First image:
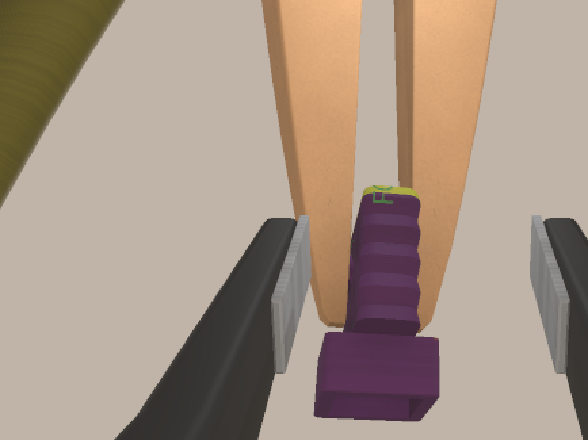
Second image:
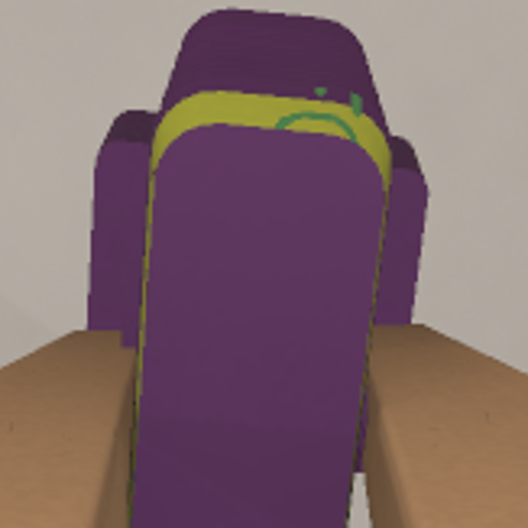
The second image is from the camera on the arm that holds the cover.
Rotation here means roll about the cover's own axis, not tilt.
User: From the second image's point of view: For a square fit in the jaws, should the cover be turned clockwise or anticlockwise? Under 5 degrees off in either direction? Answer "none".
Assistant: anticlockwise
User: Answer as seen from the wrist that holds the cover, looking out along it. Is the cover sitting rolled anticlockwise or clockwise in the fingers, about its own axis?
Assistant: clockwise
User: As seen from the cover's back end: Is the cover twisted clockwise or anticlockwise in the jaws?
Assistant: clockwise
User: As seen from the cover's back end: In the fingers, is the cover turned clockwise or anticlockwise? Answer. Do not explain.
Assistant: clockwise
